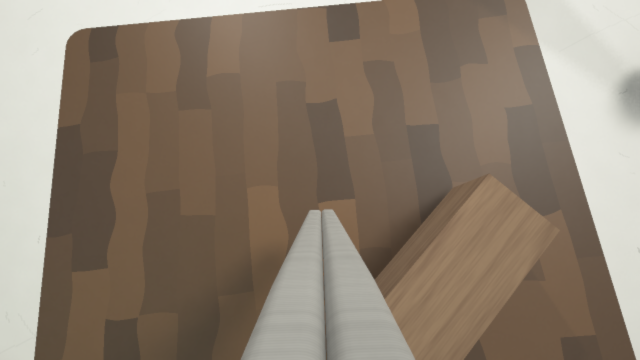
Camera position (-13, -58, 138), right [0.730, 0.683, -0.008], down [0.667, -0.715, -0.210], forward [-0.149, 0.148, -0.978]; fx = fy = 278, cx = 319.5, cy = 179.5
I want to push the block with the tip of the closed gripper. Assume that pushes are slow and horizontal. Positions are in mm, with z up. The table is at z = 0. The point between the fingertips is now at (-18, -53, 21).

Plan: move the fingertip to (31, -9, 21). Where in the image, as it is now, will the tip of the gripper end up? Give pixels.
(479, 223)

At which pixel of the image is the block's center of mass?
(445, 271)

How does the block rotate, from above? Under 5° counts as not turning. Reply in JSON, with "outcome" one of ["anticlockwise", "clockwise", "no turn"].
{"outcome": "clockwise"}
